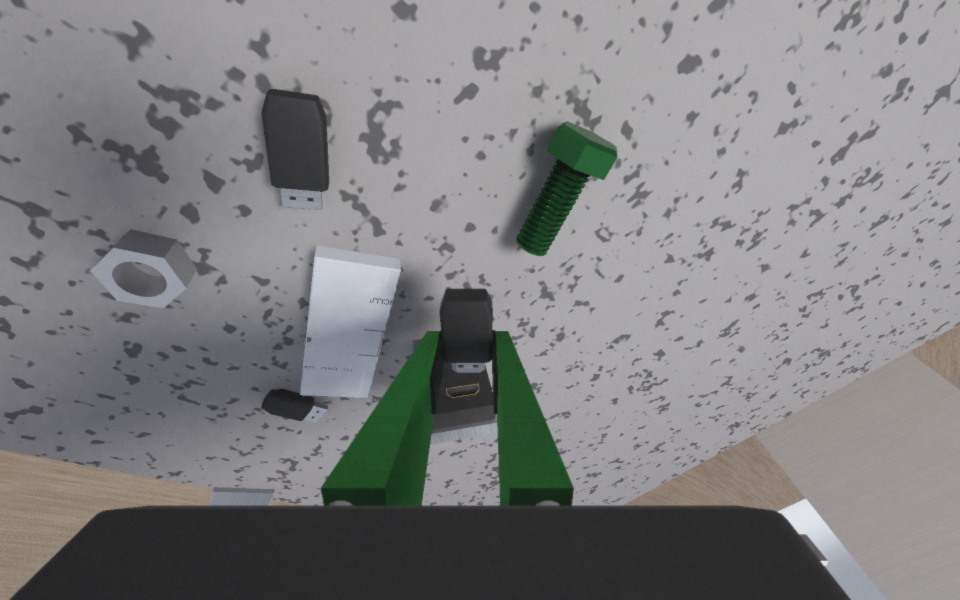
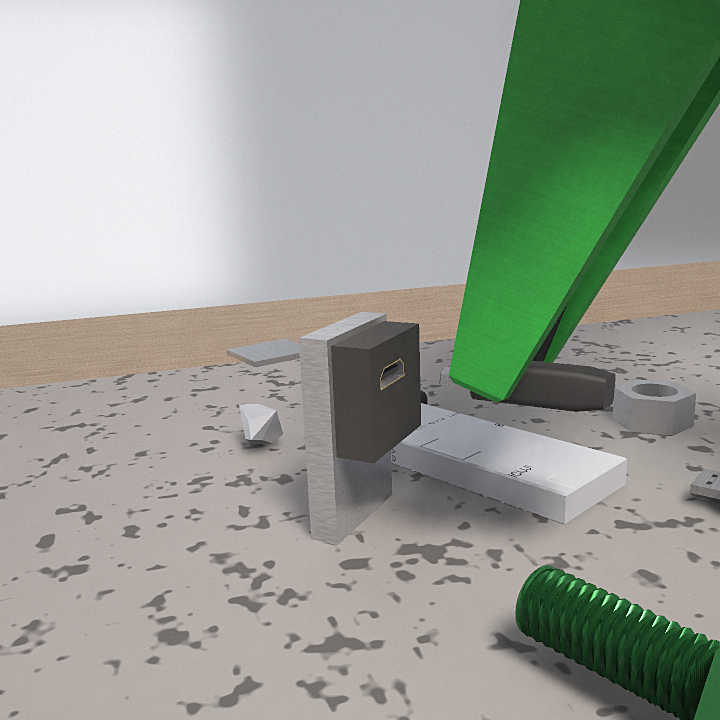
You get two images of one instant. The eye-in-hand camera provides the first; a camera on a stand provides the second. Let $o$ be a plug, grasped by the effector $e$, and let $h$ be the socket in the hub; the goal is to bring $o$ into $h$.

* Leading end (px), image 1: (468, 368)
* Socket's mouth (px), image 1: (463, 391)
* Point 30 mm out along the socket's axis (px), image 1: (461, 345)
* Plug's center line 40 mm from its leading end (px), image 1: (465, 296)
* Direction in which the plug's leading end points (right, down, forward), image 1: [0.00, 0.77, 0.64]
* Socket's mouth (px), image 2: (392, 373)
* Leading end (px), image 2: (449, 373)
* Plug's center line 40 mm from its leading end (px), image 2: (607, 390)
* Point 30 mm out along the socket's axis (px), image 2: (497, 384)
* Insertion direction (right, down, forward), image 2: [-0.88, -0.09, 0.46]
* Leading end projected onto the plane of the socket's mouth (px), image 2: (388, 367)
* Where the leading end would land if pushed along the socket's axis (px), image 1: (468, 394)
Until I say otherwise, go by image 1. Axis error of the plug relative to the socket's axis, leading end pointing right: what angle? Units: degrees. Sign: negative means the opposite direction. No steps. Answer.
+0.9
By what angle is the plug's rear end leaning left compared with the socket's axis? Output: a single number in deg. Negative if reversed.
+0.9
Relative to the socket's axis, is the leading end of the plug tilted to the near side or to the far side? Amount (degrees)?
Near side, 0.5°
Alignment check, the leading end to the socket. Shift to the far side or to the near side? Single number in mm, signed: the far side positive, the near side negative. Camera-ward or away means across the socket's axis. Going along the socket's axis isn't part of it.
+2
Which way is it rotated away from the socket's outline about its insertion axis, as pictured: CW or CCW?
CW
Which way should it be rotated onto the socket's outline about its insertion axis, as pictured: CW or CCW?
CCW
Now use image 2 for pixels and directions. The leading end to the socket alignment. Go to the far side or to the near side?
Far side
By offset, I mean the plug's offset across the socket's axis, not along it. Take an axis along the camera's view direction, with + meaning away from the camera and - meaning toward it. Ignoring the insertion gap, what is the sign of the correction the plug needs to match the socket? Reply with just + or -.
+
